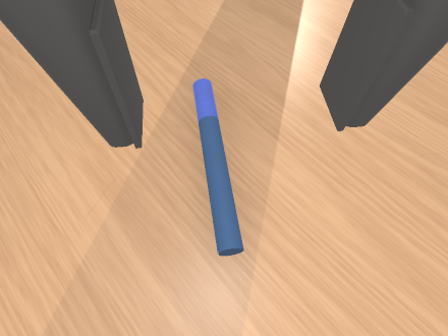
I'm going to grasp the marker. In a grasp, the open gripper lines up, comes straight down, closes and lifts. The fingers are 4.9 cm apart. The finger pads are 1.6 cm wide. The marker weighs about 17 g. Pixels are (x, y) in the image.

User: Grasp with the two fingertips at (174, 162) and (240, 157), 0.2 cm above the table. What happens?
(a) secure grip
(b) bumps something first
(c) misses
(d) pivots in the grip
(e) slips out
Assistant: a
